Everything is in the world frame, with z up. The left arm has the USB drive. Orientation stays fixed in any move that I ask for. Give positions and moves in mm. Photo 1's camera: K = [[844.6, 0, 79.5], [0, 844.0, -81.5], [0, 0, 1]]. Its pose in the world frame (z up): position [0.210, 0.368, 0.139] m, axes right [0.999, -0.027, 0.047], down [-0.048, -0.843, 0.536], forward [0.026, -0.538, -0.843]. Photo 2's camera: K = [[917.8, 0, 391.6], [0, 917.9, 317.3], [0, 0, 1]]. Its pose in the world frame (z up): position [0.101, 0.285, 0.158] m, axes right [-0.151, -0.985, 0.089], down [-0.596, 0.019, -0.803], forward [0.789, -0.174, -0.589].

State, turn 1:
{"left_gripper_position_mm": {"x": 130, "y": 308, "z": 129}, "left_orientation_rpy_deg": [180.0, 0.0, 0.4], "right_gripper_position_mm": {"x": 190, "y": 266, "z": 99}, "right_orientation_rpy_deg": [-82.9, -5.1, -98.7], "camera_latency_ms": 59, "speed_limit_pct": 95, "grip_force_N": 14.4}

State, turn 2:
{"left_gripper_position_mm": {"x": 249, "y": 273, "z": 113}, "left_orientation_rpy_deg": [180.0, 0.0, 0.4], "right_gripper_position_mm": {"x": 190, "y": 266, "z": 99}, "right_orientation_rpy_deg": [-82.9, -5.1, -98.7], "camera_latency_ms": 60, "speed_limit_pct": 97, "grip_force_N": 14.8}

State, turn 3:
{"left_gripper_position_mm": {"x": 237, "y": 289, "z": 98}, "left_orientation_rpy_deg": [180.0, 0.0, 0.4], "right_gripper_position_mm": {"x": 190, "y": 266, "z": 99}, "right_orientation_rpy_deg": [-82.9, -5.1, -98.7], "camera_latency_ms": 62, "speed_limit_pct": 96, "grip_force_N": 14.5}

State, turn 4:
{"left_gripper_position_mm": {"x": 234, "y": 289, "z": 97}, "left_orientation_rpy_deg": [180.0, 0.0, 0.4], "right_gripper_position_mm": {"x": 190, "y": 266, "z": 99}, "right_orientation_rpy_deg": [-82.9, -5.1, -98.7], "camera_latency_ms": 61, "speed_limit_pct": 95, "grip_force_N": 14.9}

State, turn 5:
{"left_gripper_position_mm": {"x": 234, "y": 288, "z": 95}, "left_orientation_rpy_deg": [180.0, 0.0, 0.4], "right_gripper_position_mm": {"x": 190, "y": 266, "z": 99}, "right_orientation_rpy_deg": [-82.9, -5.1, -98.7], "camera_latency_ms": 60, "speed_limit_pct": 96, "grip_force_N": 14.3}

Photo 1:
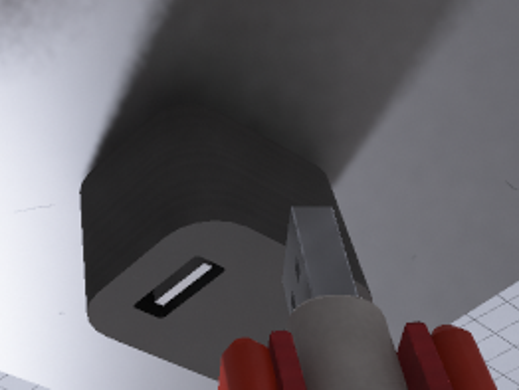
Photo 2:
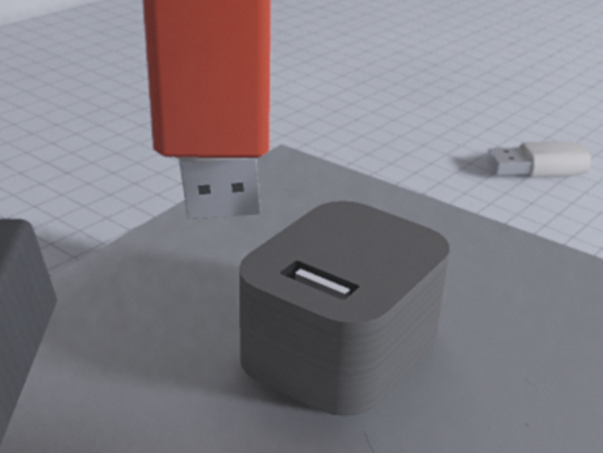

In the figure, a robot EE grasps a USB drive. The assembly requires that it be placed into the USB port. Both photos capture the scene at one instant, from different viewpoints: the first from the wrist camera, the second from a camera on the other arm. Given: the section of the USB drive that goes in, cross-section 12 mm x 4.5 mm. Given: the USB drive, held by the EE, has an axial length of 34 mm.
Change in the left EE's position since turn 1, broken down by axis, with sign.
{"x": 104, "y": -20, "z": -34}
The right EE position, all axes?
{"x": 190, "y": 266, "z": 99}
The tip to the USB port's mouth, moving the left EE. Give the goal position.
{"x": 221, "y": 273, "z": 90}
